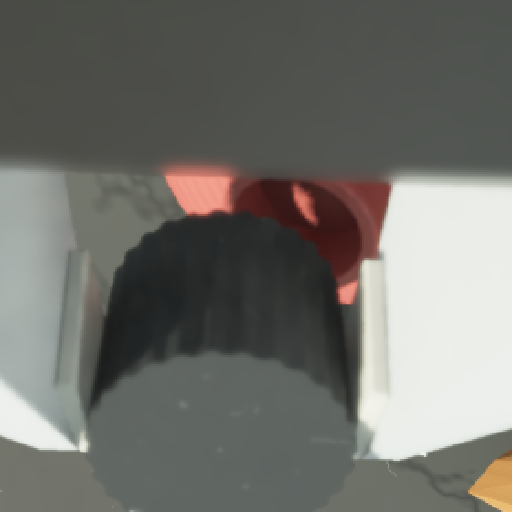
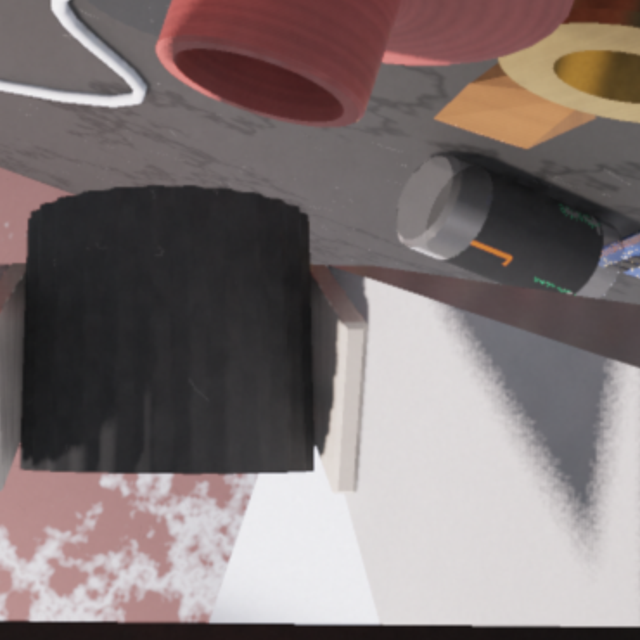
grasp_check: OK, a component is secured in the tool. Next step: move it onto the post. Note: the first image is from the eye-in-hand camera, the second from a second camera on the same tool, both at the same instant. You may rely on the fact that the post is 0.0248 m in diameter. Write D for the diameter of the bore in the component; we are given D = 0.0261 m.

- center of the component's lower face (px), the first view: (225, 306)
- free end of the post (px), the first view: (295, 232)
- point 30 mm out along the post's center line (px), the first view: (227, 379)
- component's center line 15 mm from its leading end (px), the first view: (222, 381)
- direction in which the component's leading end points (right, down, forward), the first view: [0.00, -0.66, 0.75]
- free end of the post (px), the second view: (257, 87)
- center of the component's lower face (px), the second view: (168, 225)
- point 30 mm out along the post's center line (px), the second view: (172, 337)
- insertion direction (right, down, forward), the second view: [0.32, -0.95, 0.02]
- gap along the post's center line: 18.2 mm
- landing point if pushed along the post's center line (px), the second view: (219, 74)
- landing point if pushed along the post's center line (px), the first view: (266, 223)
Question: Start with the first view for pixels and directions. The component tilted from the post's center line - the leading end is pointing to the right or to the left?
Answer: left
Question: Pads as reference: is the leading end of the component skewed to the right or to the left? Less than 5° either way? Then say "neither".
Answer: neither
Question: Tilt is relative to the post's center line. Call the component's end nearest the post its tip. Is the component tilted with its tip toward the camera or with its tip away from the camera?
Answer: It's tilted 13.2° with its tip away from the camera.
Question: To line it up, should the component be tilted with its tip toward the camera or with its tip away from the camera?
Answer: Tilt it 13.2° with its tip toward the camera.
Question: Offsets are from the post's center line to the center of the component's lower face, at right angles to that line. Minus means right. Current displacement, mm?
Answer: 4.5 mm
